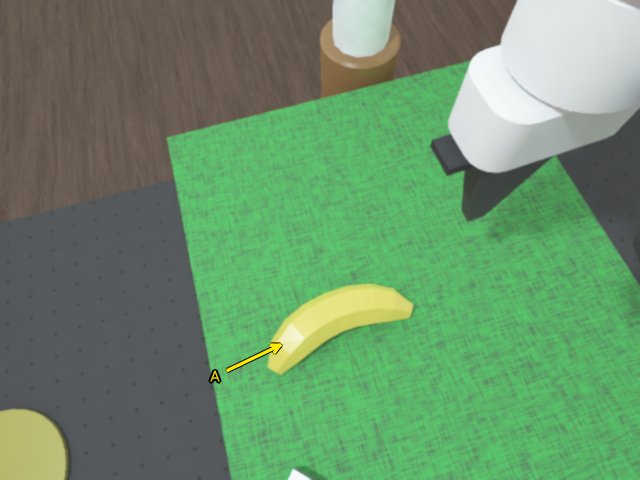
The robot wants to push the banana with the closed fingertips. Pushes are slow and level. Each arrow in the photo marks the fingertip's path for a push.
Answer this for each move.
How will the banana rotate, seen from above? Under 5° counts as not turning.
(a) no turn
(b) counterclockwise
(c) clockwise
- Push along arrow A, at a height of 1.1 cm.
a
